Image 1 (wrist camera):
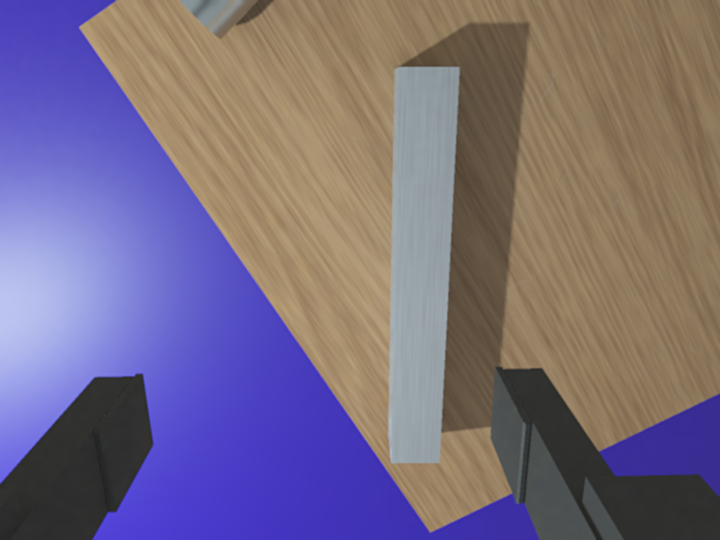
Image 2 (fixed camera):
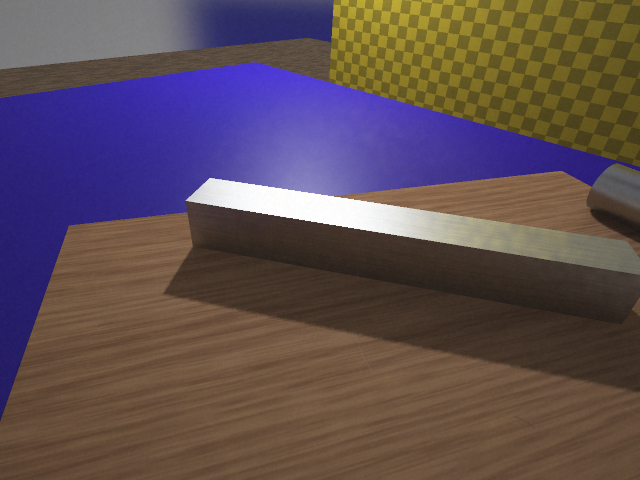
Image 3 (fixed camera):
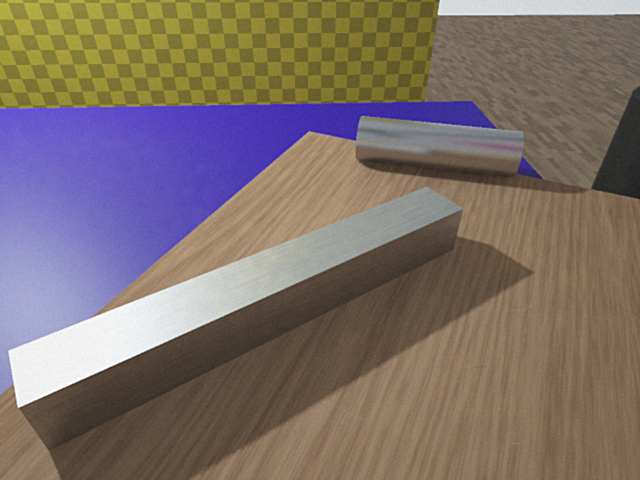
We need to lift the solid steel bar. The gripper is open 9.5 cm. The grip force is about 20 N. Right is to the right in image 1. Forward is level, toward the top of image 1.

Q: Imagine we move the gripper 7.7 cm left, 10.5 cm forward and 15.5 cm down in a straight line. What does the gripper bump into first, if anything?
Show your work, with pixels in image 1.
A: Path of the gripper's tip: [321, 405] to [171, 40]
Height above the table: 19.1 cm to 3.6 cm
Nothing is in the way.
Answer: Nothing
